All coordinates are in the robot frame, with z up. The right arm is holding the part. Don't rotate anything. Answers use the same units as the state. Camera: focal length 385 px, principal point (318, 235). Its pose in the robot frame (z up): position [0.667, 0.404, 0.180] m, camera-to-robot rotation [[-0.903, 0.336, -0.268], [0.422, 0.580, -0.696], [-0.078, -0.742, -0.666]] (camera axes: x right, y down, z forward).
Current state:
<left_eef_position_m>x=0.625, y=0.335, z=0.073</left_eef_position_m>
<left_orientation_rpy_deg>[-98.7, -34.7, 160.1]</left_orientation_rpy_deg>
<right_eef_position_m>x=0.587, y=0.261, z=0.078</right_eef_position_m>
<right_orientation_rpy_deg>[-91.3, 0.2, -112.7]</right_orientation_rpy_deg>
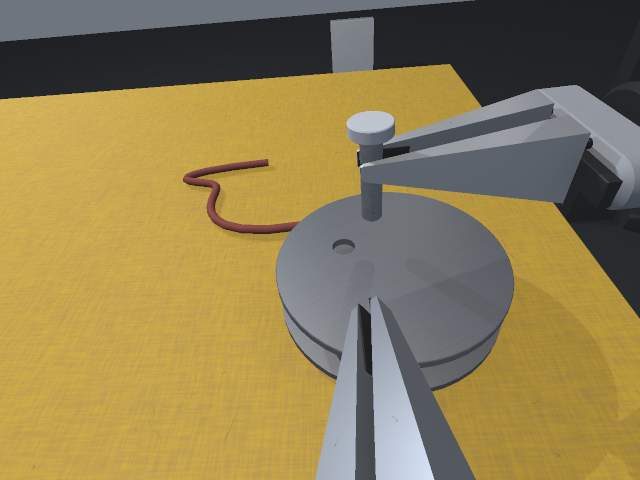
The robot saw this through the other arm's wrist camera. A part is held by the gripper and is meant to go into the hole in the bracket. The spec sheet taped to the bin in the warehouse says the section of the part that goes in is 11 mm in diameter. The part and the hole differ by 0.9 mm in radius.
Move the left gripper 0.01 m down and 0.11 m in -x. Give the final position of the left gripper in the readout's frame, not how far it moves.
x=0.515, y=0.335, z=0.063

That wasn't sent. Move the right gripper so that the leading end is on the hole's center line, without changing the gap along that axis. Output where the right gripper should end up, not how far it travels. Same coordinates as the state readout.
x=0.604, y=0.260, z=0.078
